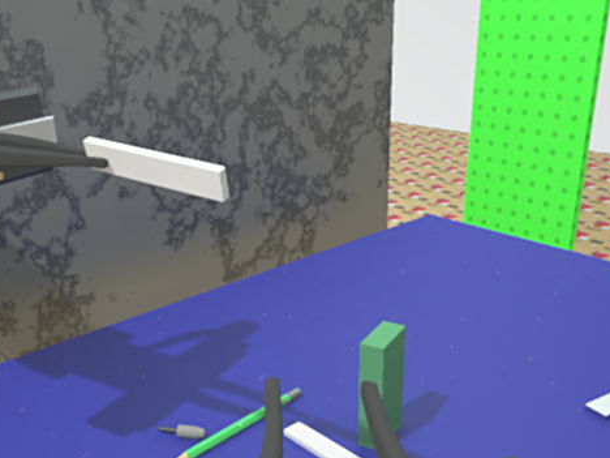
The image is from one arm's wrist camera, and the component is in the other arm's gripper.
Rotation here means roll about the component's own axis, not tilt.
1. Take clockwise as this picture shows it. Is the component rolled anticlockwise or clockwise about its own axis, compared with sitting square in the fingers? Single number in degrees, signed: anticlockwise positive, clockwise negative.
+14.9
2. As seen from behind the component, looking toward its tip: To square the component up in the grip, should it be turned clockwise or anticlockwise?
anticlockwise
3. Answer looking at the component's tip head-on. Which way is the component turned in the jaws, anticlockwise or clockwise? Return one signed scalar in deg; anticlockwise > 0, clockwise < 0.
+14.9
